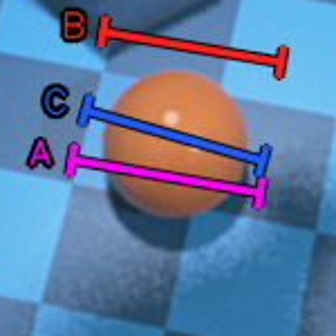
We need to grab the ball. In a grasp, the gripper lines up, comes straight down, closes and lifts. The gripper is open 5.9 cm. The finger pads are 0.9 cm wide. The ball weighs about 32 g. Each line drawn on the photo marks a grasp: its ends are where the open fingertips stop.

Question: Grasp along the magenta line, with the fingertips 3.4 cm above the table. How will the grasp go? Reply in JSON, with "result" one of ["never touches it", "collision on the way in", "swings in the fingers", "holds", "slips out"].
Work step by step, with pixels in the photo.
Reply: Open fingertips: [71, 159] and [260, 193]
Way in: clear.
The fingers overlap it by 1.0 cm from their tips.
They meet a corner or a slope.
That's too steep for friction to hold.
Answer: {"result": "slips out"}
